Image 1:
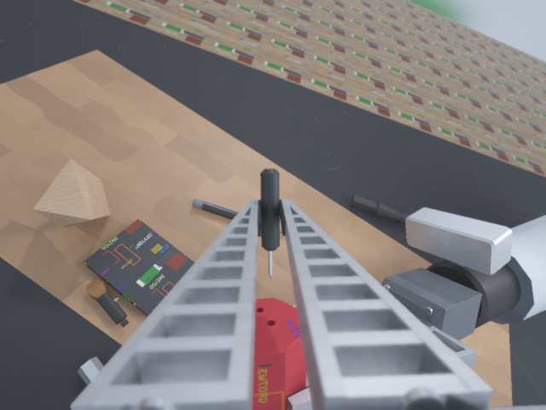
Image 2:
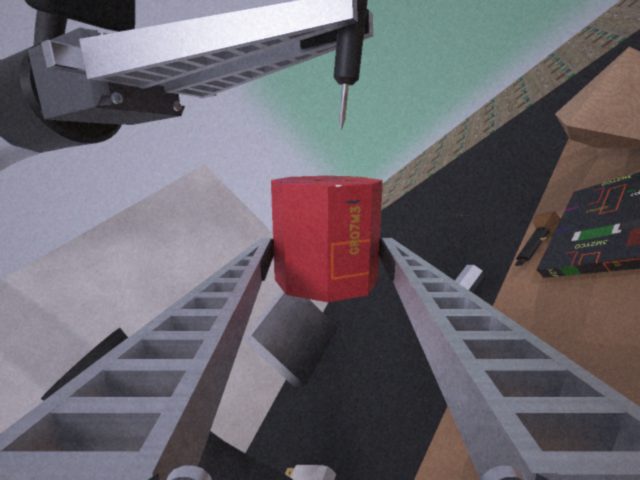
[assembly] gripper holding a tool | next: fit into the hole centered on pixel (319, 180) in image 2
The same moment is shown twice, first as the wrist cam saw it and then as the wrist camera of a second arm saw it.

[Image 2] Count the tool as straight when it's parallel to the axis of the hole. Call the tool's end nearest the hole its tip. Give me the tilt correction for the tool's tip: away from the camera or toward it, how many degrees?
Toward the camera, 2.6°

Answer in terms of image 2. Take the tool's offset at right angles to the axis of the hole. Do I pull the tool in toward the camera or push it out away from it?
Push it out away from the camera, 4 mm.

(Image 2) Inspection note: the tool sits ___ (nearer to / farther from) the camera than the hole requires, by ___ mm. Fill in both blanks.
Nearer to, 4 mm

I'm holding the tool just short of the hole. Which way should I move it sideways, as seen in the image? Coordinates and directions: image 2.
Left.

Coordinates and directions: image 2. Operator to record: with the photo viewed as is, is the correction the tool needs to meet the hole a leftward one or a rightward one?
Leftward

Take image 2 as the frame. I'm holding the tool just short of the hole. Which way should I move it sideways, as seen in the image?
Left.

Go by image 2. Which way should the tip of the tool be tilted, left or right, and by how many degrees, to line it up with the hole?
Right, 5.0 degrees

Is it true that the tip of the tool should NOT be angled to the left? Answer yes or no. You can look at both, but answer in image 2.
yes

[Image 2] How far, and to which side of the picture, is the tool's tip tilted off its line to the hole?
5.0° to the left
